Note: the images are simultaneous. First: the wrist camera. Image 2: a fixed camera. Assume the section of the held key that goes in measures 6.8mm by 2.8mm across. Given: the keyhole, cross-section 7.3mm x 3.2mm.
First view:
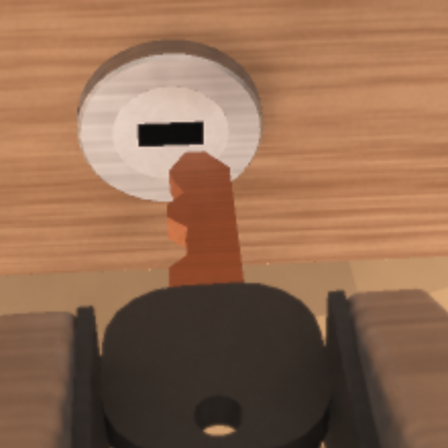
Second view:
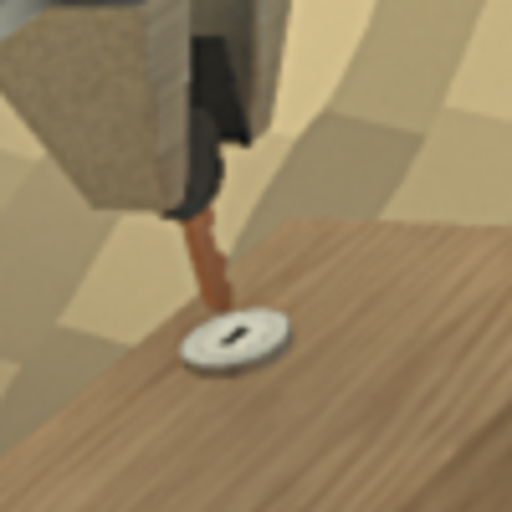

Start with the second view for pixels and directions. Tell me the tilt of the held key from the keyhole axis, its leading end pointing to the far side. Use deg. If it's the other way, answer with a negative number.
+1.4

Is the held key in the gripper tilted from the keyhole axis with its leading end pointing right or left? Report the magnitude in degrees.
Left, 1.4°

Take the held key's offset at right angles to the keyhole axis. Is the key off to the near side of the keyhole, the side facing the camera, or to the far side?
near

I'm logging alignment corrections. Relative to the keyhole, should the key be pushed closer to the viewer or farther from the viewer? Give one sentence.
It should be pushed farther from the viewer.

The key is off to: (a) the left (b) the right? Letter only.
a

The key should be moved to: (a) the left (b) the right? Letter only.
b
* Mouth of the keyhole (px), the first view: (170, 134)
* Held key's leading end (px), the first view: (195, 162)
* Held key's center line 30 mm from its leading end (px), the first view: (214, 378)
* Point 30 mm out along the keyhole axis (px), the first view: (182, 339)
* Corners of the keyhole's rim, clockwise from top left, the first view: (137, 123), (203, 121), (203, 144), (138, 146)
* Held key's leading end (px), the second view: (223, 311)
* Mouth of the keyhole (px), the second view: (234, 336)
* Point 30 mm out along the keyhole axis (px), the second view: (190, 190)
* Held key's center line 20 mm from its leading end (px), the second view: (196, 213)
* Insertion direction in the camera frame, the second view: [0.31, 0.92, 0.25]
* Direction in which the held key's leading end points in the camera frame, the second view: [0.28, 0.92, 0.28]
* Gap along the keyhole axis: 6.6 mm
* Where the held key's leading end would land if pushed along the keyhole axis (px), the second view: (233, 343)
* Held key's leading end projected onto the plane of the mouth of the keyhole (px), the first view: (192, 123)

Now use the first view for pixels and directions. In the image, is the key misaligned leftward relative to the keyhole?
No

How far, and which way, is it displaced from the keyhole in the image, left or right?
2.4 mm right
